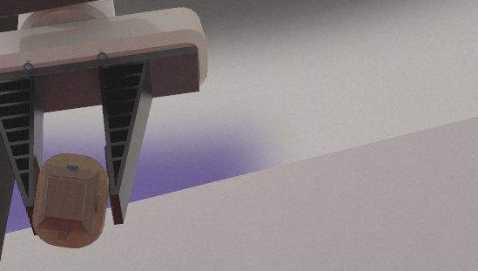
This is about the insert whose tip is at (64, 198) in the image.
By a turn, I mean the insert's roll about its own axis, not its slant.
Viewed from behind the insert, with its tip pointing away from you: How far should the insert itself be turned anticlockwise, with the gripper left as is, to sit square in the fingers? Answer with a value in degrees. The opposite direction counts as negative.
-15
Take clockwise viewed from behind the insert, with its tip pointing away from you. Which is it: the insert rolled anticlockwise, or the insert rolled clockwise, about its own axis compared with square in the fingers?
Anticlockwise
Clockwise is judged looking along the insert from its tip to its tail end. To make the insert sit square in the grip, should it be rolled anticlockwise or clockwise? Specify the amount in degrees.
15° anticlockwise
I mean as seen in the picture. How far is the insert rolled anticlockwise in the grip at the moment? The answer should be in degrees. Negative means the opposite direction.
-15
